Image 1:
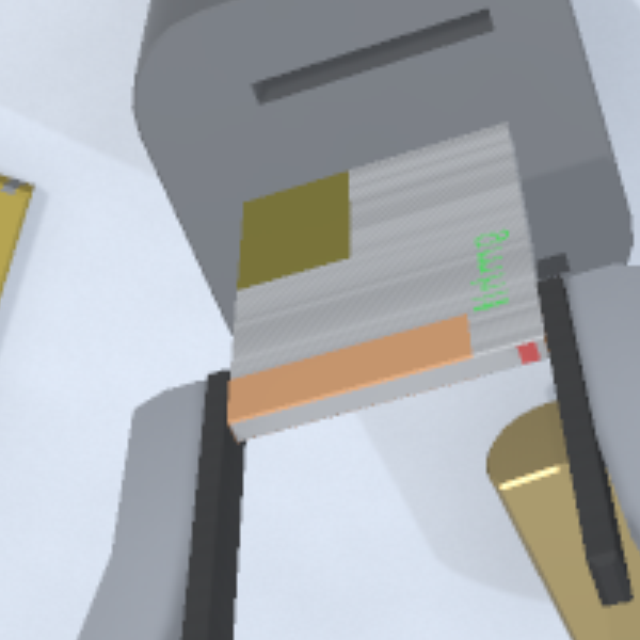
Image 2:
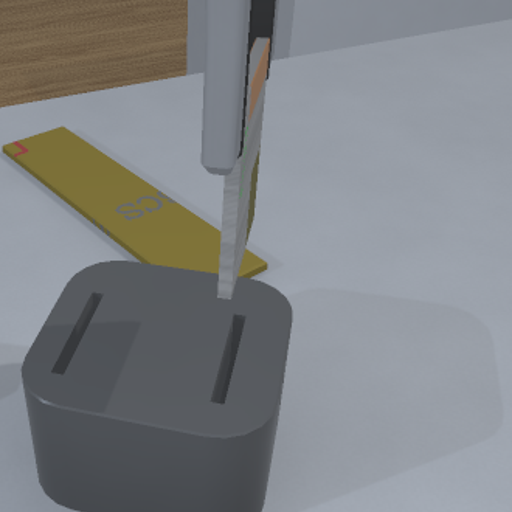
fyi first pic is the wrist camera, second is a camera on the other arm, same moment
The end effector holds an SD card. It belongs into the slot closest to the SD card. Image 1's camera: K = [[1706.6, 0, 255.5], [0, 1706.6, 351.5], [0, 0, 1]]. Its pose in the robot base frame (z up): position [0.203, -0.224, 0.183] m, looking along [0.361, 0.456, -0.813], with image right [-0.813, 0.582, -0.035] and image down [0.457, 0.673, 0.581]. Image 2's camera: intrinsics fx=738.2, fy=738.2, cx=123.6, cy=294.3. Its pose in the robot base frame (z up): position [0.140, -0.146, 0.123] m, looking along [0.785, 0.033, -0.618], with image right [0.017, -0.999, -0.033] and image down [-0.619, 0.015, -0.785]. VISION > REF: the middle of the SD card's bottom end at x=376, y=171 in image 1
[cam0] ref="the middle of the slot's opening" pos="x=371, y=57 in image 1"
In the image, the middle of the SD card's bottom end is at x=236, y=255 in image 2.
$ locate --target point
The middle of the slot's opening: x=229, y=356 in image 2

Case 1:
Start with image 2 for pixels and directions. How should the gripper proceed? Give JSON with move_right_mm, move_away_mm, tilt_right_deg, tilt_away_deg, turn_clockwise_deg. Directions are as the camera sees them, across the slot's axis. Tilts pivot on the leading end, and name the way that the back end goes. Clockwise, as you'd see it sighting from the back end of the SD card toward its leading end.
{"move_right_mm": 0.0, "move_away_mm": 0.0, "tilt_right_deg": 0, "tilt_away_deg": 0, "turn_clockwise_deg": 0}
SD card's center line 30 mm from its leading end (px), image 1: x=386, y=375
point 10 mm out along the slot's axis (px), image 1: x=373, y=104
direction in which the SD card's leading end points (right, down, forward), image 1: [0.03, -0.58, 0.81]
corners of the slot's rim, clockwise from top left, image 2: x=233, y=314, x=246, y=316, x=224, y=404, x=210, y=401
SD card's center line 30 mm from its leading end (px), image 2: x=250, y=80
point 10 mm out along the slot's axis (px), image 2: x=232, y=314
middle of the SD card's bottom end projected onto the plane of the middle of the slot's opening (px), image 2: x=229, y=356
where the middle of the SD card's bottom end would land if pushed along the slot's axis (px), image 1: x=371, y=57
